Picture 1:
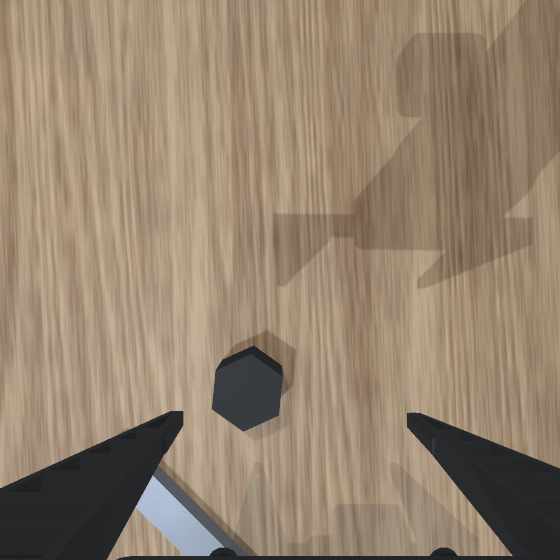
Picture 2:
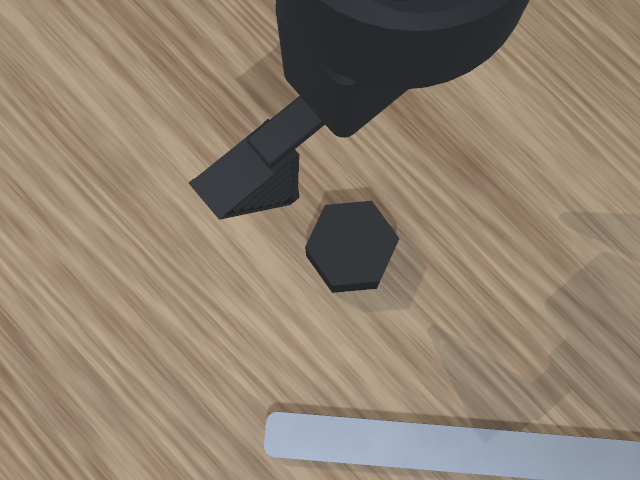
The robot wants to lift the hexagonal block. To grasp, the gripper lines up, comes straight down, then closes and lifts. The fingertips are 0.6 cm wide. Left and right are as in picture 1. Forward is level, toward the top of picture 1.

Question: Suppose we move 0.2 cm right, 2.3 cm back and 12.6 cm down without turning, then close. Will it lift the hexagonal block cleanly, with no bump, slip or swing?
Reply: No
